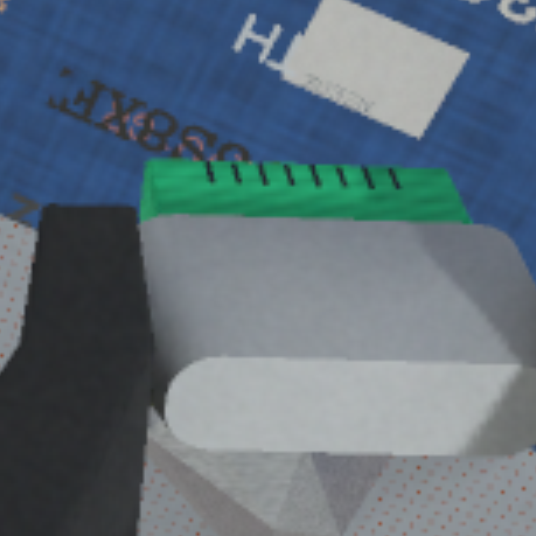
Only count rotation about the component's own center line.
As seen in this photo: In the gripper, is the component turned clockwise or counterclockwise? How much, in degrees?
Clockwise, 2°
